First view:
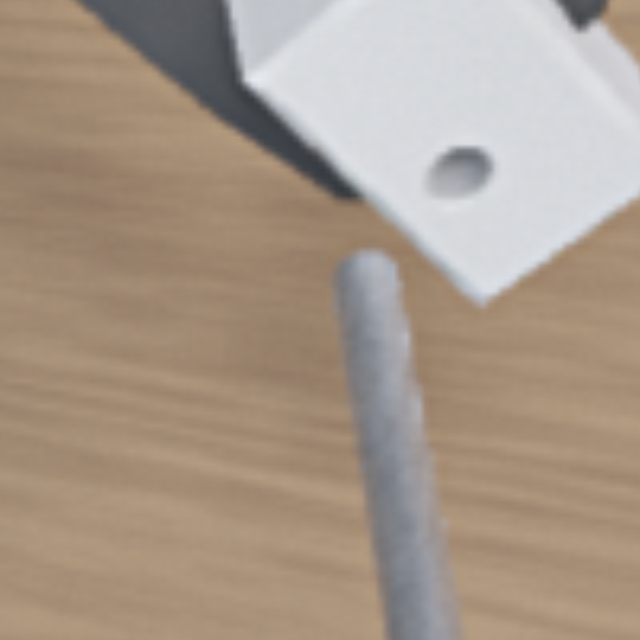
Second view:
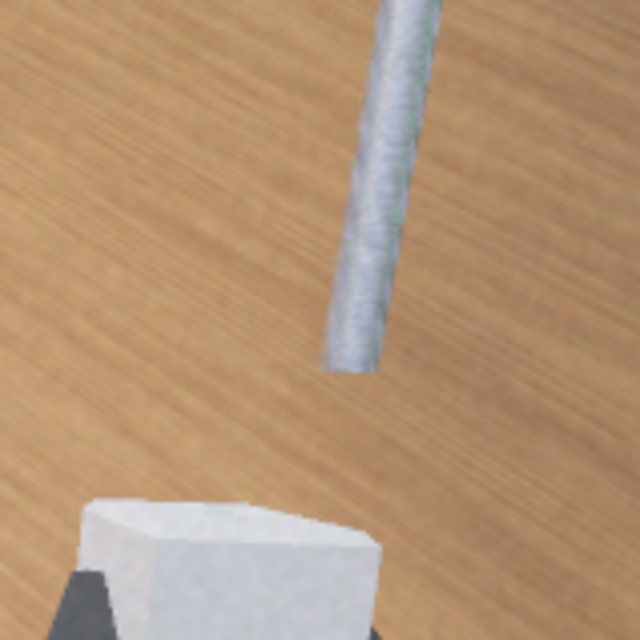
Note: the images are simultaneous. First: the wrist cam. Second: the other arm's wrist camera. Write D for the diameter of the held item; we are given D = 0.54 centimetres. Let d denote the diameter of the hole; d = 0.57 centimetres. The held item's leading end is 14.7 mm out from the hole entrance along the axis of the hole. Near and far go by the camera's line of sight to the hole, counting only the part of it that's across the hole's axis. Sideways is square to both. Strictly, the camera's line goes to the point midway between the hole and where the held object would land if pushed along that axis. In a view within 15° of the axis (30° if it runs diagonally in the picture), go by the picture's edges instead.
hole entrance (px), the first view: (458, 177)
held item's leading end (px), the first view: (363, 278)
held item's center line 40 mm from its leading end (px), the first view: (420, 609)
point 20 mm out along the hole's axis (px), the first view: (500, 315)
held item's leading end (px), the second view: (347, 372)
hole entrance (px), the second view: (232, 512)
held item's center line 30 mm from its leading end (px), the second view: (404, 41)
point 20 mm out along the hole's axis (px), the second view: (255, 320)
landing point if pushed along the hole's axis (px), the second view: (328, 521)
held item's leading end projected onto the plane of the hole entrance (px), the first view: (339, 178)
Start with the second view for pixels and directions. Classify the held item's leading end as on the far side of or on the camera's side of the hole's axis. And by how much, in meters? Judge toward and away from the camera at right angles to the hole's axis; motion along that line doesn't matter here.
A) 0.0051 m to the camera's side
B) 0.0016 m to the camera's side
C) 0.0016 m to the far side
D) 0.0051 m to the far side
A
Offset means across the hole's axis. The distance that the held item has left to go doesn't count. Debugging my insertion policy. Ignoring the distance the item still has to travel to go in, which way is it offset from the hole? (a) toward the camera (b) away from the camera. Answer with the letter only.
a
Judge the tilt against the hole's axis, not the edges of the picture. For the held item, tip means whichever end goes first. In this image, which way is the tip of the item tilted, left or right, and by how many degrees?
Left, 2.0 degrees
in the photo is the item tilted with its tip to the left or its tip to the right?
left
